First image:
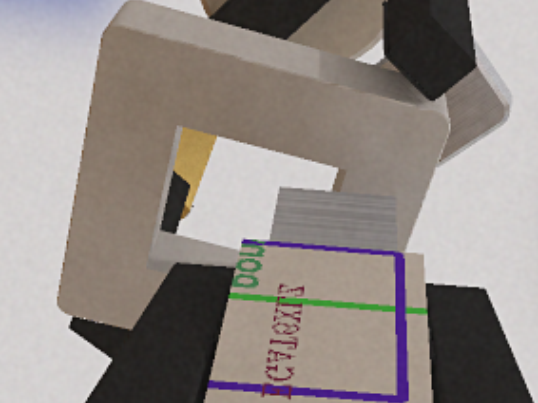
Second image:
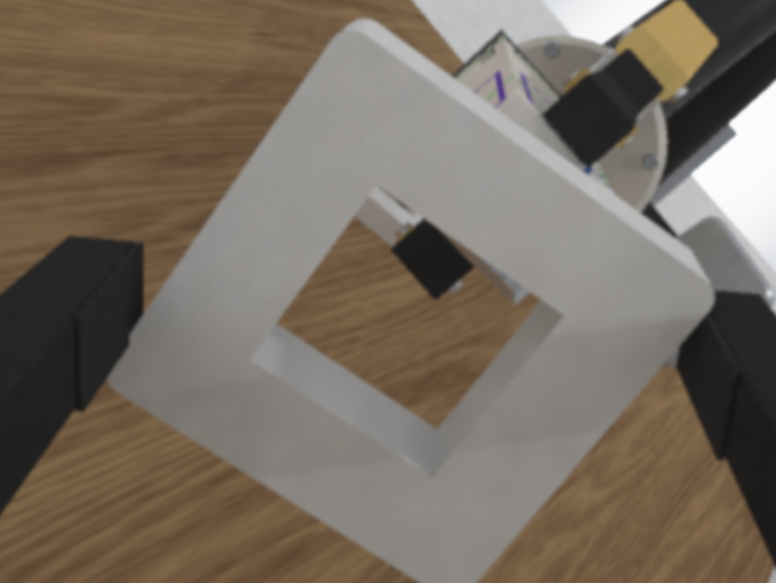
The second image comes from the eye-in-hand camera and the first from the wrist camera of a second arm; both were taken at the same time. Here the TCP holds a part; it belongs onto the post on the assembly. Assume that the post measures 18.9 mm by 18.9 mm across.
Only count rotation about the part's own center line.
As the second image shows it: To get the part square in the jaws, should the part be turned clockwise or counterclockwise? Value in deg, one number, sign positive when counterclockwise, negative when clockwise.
31
